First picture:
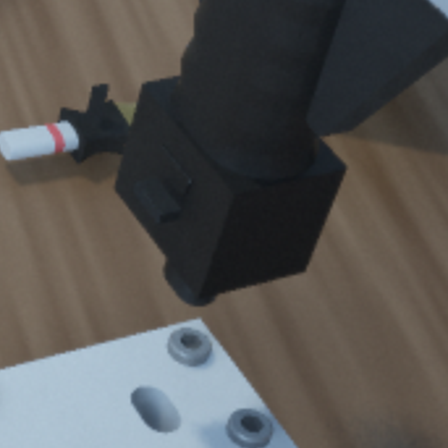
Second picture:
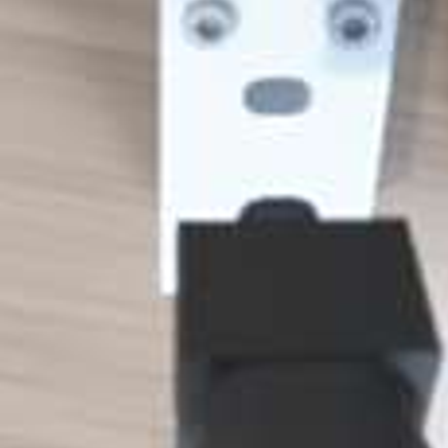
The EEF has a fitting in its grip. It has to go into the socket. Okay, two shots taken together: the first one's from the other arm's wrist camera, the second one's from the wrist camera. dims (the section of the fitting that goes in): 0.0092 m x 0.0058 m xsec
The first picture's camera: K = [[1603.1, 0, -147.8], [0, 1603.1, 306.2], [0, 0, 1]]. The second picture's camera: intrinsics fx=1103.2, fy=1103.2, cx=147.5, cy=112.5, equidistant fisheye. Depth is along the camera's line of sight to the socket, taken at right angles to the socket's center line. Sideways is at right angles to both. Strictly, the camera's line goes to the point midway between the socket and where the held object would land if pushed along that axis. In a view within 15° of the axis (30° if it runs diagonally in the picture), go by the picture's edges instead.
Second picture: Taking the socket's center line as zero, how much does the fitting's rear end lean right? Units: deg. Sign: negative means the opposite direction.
0
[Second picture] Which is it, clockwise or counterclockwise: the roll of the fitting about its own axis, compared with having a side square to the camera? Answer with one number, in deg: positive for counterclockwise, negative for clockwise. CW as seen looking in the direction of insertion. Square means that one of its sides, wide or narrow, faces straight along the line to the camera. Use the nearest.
-10
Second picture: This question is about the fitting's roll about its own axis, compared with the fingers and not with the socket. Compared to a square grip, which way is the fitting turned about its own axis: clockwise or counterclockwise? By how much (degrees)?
0°
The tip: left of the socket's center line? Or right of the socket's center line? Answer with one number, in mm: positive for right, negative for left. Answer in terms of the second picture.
-2.2
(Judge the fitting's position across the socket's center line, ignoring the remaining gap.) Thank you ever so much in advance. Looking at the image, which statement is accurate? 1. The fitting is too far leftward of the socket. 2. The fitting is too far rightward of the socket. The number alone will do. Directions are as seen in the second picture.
1
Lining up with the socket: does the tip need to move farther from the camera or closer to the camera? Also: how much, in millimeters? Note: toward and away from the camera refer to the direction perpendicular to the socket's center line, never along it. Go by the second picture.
0.9 mm farther
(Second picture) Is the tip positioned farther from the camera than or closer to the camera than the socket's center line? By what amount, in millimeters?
0.9 mm closer
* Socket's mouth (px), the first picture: (155, 409)
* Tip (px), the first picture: (189, 284)
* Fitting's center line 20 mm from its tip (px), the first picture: (225, 176)
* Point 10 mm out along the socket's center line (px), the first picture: (171, 364)
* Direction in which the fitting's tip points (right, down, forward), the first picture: [-0.09, 0.70, 0.71]
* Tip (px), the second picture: (277, 215)
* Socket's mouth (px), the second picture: (277, 96)
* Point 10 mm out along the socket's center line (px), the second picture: (285, 143)
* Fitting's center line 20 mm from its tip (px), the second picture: (295, 350)
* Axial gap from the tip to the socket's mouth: 23.9 mm
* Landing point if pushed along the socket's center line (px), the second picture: (259, 93)
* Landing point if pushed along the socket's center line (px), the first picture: (151, 397)
